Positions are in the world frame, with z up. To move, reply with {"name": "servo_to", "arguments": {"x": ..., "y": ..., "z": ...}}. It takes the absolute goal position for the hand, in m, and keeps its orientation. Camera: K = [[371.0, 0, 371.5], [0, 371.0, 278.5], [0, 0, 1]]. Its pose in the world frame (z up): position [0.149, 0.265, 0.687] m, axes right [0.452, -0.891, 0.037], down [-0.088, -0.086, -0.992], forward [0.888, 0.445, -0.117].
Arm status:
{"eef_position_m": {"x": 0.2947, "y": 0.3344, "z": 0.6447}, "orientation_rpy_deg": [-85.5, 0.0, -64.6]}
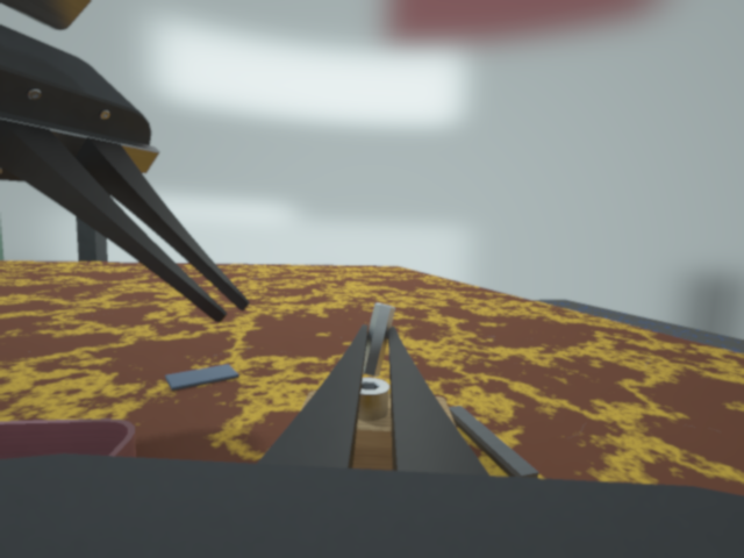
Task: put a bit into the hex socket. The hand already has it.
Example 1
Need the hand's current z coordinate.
0.6447 m
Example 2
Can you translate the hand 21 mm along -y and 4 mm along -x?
{"name": "servo_to", "arguments": {"x": 0.2907, "y": 0.3134, "z": 0.6447}}
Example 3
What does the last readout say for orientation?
[-85.5, 0.0, -64.6]
